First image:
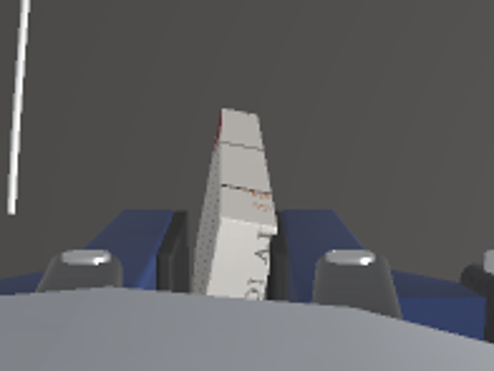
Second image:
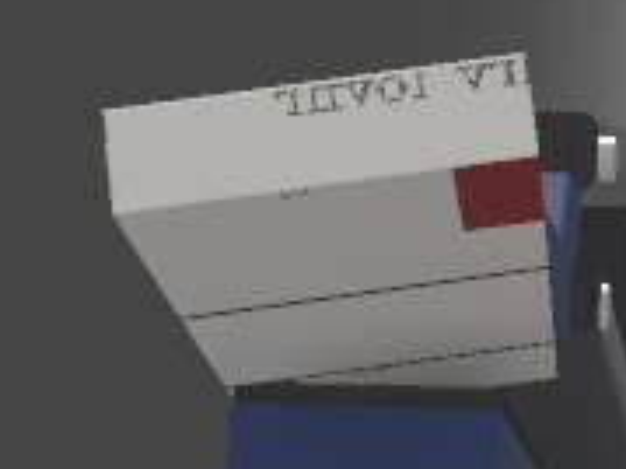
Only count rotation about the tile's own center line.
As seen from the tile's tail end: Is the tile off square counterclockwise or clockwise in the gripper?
clockwise
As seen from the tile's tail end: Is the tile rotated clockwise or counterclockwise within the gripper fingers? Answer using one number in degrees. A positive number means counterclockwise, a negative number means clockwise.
-11
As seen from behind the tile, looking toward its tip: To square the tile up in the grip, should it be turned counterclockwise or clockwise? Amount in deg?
counterclockwise, 11°
